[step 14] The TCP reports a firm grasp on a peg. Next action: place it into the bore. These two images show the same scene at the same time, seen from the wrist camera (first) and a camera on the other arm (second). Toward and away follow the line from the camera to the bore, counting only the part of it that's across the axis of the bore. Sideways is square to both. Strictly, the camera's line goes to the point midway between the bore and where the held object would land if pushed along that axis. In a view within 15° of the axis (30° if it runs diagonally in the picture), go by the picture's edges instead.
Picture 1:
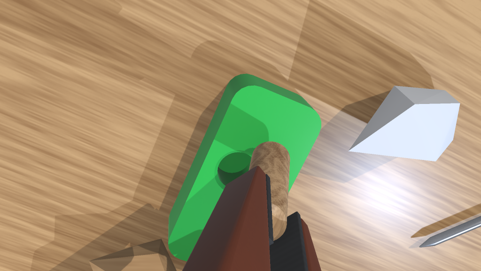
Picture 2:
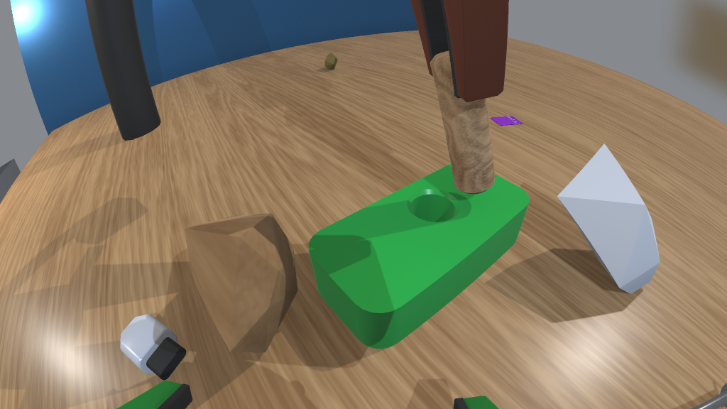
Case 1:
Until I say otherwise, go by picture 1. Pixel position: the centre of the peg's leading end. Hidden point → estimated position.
[271, 156]
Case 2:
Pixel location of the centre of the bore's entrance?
[237, 172]
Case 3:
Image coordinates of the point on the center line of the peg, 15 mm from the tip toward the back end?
[269, 172]
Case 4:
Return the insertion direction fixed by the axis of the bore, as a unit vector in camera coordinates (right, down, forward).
[-0.13, -0.34, 0.93]
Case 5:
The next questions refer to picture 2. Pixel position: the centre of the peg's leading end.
[474, 185]
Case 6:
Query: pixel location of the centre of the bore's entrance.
[433, 204]
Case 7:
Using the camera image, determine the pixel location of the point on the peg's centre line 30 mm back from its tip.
[465, 117]
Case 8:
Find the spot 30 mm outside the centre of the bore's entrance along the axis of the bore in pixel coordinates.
[440, 138]
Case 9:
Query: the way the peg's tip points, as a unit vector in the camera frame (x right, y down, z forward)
[0.29, 0.79, 0.54]
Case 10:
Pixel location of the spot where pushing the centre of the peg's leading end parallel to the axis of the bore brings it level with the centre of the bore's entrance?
[472, 199]
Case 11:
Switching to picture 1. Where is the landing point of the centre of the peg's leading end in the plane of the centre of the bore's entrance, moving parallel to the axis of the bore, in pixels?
[267, 150]
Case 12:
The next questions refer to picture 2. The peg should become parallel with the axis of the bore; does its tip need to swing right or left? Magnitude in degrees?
left, 15 degrees
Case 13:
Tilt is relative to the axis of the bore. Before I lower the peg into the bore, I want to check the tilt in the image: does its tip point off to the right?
Yes
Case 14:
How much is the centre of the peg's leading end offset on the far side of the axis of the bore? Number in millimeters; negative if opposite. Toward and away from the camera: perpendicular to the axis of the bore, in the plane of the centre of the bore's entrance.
7.7
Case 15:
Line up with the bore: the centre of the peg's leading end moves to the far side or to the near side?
near side
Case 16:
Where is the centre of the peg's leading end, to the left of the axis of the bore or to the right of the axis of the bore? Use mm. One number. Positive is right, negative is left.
15.8
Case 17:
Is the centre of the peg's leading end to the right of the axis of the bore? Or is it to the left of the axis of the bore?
right
